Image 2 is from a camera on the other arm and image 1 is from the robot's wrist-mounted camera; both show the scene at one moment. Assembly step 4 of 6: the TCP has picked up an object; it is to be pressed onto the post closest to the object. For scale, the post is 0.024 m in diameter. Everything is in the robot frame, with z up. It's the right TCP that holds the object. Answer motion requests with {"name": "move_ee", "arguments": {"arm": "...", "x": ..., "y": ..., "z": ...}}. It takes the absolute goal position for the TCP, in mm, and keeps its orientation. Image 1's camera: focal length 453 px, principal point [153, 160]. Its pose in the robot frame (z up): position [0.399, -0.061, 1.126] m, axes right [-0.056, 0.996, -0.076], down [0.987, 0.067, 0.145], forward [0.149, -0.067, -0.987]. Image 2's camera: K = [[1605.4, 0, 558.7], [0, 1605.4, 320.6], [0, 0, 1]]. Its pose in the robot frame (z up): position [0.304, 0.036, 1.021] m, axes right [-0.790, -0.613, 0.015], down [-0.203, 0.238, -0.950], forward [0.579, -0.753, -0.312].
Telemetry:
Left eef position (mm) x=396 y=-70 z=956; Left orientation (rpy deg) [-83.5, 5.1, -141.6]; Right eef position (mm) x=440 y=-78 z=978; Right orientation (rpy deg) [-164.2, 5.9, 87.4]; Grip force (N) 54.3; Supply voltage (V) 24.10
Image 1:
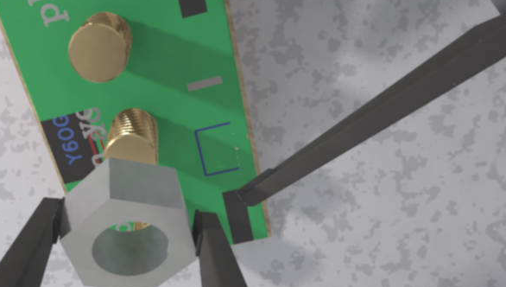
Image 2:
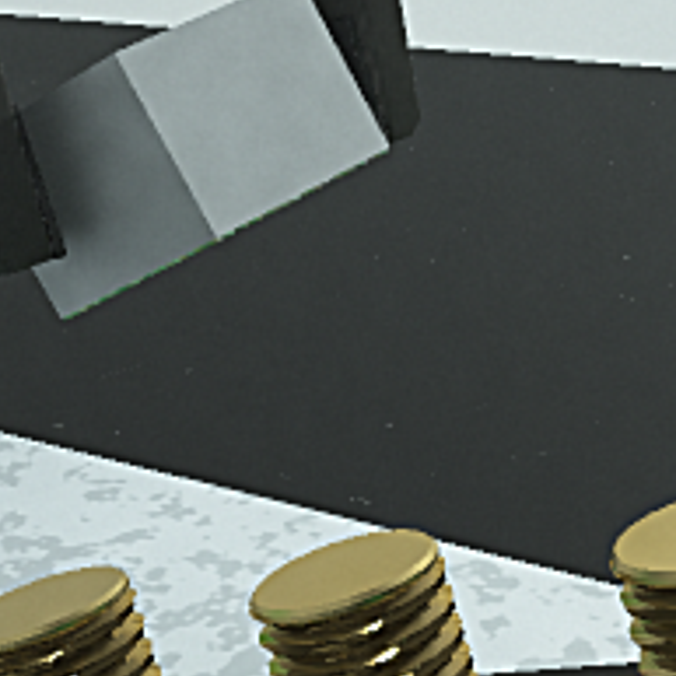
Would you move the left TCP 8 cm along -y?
{"name": "move_ee", "arguments": {"arm": "left", "x": 396, "y": -150, "z": 956}}
